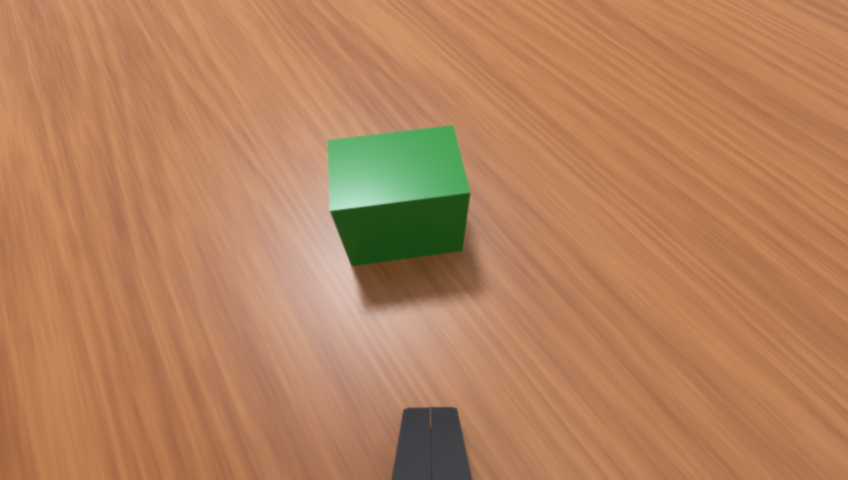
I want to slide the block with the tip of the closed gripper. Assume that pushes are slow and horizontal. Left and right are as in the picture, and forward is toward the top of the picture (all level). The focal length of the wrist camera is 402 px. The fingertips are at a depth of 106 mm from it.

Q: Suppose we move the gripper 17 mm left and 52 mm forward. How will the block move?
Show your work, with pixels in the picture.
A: The push goes from (430, 414) to (376, 242).
In the picture, it goes mostly up.
The center of mass is at (399, 199). Projected to the push's height, it's at (401, 218).
The push's line passes left of the center of mass.
Pushing up, left of the center of mass, turns it clockwise.
Answer: It slides, and turns clockwise by about 15° (seen from above).

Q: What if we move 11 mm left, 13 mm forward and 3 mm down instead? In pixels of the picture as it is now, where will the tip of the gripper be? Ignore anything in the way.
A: (391, 364)

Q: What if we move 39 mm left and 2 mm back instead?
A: (283, 421)
